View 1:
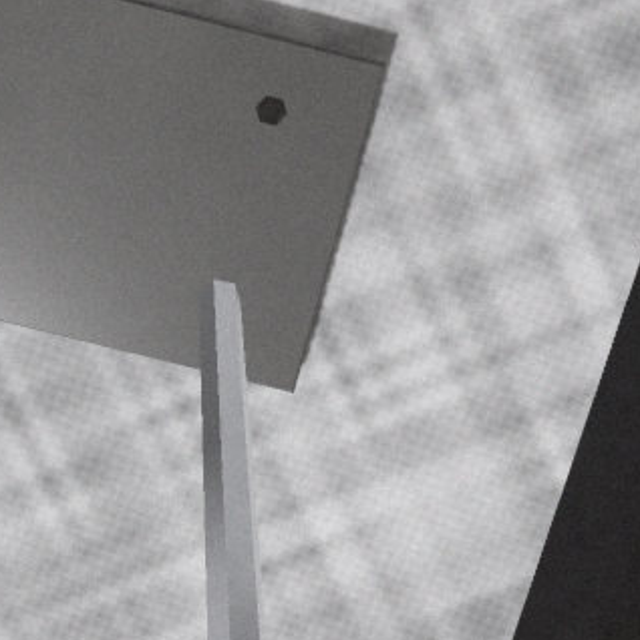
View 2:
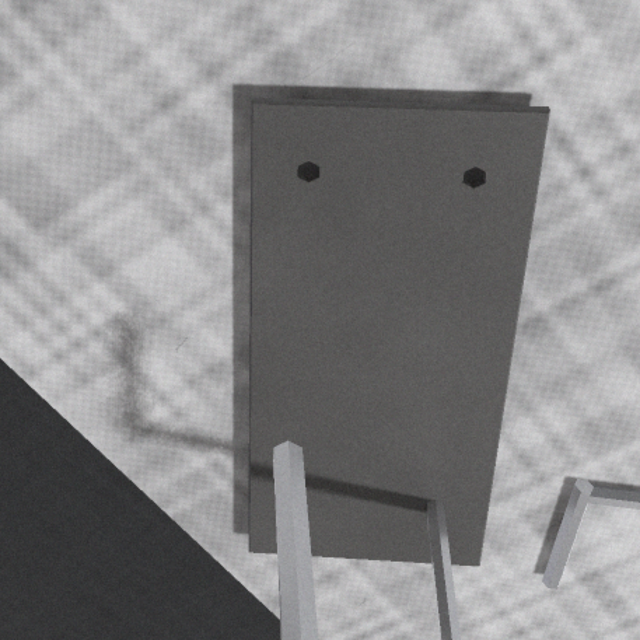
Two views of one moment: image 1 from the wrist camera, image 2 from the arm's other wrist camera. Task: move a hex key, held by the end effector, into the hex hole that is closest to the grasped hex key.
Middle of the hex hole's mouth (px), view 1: (271, 110)
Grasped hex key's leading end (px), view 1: (219, 296)
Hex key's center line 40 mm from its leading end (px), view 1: (234, 587)
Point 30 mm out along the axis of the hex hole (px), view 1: (258, 187)
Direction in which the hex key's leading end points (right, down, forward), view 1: [-0.09, -0.31, 0.95]
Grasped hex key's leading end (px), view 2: (287, 453)
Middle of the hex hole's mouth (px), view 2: (308, 172)
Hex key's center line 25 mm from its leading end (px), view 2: (297, 610)
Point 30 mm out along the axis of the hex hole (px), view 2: (306, 272)
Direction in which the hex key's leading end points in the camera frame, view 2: [0.01, -0.36, 0.93]
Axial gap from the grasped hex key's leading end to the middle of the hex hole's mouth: 65.2 mm
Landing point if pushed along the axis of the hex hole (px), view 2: (298, 181)
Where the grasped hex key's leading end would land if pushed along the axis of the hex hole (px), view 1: (259, 95)

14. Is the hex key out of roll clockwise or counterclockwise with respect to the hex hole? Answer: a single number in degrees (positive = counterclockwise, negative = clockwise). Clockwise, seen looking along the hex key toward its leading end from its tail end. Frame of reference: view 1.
-1

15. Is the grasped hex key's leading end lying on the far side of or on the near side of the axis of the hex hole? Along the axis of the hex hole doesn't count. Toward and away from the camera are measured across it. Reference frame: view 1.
Near side

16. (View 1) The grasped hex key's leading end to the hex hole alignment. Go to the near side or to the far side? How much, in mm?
Far side, 1.8 mm

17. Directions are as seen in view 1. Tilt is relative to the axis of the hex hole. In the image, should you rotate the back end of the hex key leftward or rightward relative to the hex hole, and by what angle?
Leftward, 7°

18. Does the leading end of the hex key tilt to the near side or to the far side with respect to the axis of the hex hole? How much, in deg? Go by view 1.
Near side, 4 degrees

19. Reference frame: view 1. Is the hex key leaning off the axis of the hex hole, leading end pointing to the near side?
Yes

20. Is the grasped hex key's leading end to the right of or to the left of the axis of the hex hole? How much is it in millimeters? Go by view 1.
Left, 1.9 mm
